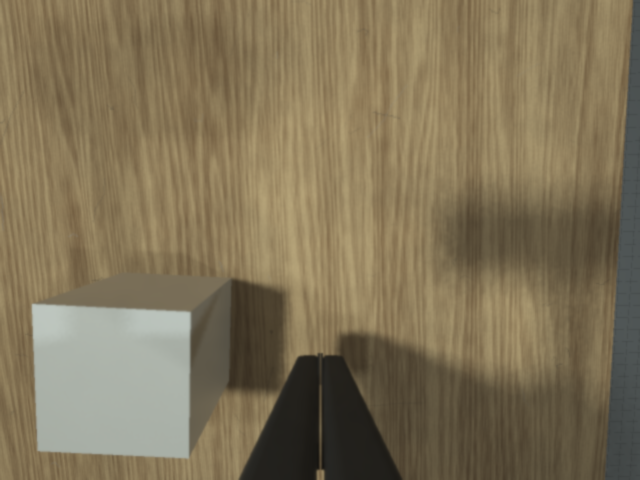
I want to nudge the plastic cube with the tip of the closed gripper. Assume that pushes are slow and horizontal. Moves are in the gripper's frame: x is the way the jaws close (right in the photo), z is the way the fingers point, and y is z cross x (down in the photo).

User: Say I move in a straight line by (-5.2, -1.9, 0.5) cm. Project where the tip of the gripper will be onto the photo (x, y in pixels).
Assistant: (173, 311)

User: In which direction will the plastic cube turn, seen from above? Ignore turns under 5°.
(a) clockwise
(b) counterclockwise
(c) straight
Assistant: b

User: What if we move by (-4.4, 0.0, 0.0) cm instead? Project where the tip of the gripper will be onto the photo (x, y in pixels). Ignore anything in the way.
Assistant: (198, 364)

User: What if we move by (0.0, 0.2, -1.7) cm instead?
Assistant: (320, 406)

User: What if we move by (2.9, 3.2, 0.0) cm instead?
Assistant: (394, 428)

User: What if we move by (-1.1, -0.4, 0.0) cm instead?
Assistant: (288, 356)

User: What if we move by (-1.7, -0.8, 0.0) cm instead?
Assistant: (272, 347)
